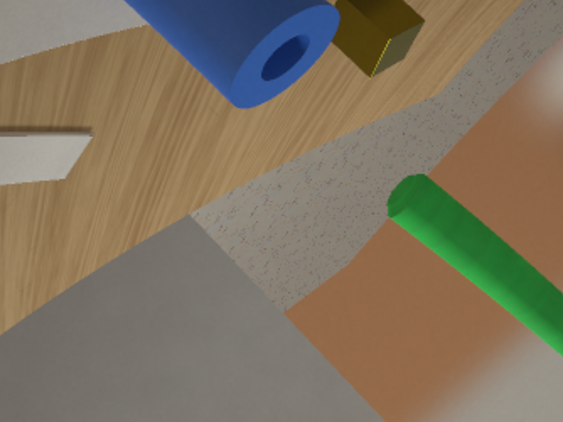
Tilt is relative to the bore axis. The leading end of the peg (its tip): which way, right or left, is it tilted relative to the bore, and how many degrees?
Left, 8°
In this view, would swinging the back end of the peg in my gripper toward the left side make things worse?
No
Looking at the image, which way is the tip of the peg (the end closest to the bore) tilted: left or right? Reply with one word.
left
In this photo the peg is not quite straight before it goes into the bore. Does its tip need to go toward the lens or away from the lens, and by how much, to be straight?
Away from the lens, 25°
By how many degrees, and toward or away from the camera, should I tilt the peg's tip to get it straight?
25 degrees, away from the camera.
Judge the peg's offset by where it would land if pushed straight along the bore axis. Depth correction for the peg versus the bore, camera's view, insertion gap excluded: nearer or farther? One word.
farther
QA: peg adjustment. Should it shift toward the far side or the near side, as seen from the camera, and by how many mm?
Far side, 3.2 mm
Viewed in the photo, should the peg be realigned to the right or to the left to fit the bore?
Right
